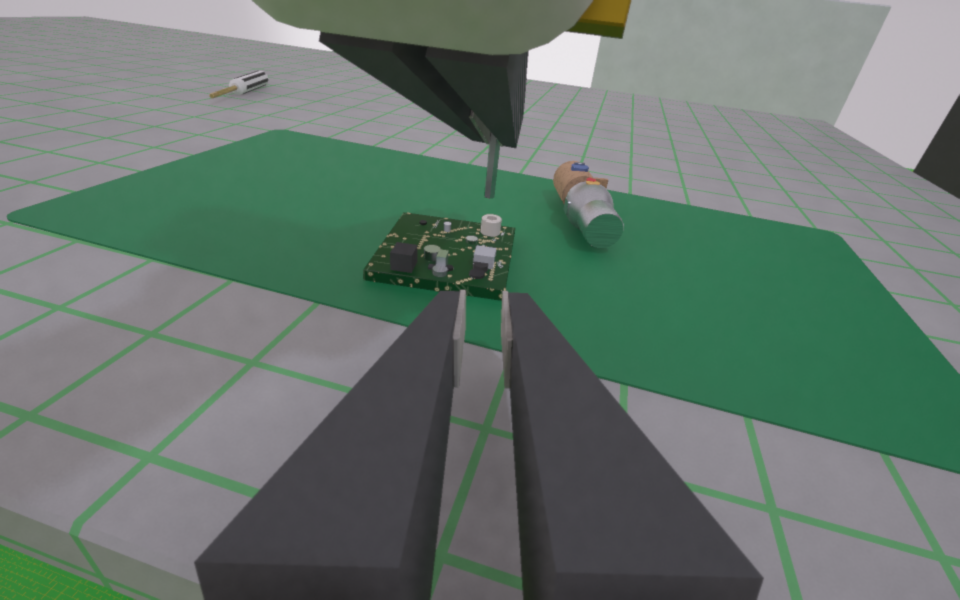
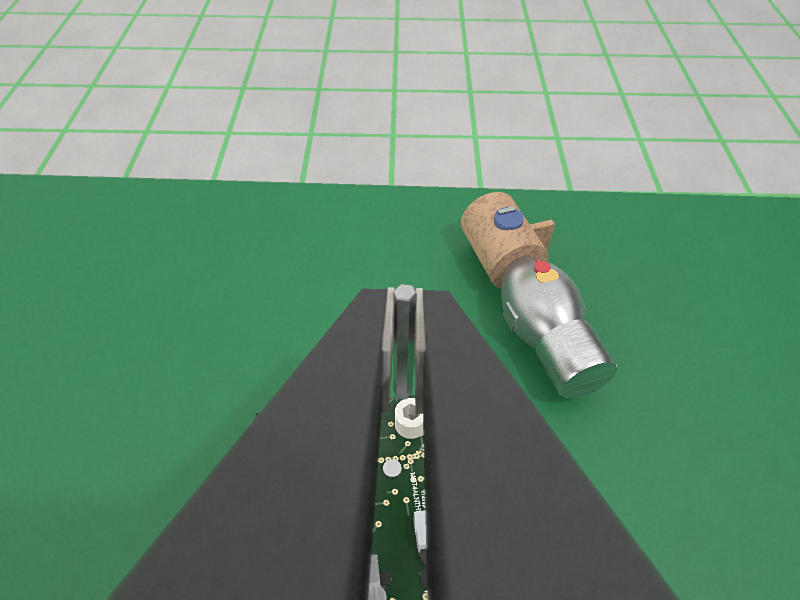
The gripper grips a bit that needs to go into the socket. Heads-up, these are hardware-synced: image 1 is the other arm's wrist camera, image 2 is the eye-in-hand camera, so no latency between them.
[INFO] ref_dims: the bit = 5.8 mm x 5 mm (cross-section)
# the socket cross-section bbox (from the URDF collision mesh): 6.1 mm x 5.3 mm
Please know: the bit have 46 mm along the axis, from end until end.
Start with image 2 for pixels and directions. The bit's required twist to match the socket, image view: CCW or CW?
CW
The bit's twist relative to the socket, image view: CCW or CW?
CCW
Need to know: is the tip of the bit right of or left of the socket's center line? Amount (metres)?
left, 0.003 m
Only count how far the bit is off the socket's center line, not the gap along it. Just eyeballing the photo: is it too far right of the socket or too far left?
It's too far left.
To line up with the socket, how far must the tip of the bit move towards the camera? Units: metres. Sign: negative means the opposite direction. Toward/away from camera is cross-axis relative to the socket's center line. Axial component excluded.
0.000
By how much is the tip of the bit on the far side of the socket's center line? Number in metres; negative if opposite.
0.000
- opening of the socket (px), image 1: (491, 218)
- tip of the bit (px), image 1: (489, 197)
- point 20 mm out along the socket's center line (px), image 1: (496, 180)
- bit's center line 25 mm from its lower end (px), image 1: (494, 147)
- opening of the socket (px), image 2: (411, 411)
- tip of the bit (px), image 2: (402, 392)
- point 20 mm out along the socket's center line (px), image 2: (412, 376)
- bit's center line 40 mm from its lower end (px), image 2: (404, 307)
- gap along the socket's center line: 0.011 m
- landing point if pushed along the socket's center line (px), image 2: (402, 410)
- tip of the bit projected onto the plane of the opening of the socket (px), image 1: (486, 216)
